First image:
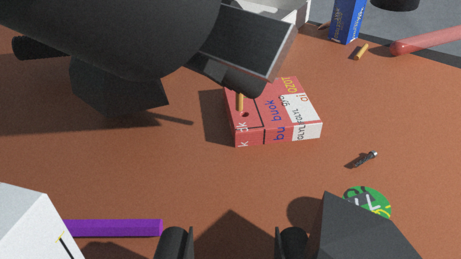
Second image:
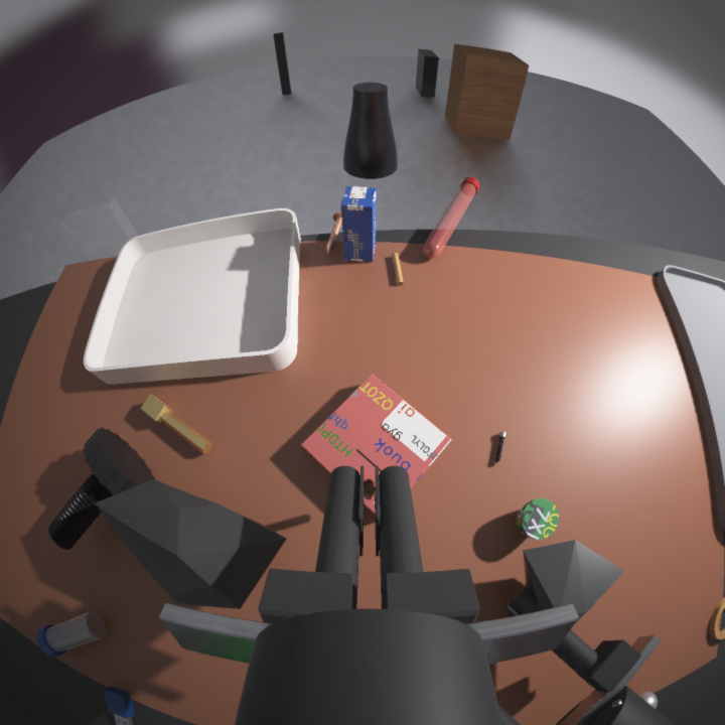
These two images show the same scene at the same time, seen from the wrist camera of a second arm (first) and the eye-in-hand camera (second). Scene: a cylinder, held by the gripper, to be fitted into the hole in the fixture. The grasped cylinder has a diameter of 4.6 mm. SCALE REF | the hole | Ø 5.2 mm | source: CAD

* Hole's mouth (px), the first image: (244, 114)
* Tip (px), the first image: (239, 109)
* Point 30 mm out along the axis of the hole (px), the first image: (245, 74)
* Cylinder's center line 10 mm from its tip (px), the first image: (239, 96)
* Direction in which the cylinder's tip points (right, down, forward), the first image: [0.00, 0.75, 0.66]
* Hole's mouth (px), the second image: (368, 484)
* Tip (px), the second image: (368, 495)
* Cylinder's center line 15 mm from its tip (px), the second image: (369, 492)
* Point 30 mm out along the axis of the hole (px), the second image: (367, 476)
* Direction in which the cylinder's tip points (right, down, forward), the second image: [0.00, 0.44, 0.90]
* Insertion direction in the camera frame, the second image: [0.01, 0.44, 0.90]
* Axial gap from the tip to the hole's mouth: 8 mm
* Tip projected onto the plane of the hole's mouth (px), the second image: (368, 496)
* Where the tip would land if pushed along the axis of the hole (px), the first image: (239, 119)
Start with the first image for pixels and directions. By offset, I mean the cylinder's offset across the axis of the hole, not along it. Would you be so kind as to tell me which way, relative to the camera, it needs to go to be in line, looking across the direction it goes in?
Away from the camera
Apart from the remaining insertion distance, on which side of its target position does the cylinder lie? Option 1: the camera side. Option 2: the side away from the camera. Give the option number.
1
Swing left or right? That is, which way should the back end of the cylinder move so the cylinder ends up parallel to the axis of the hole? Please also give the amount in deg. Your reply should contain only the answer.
1 deg left
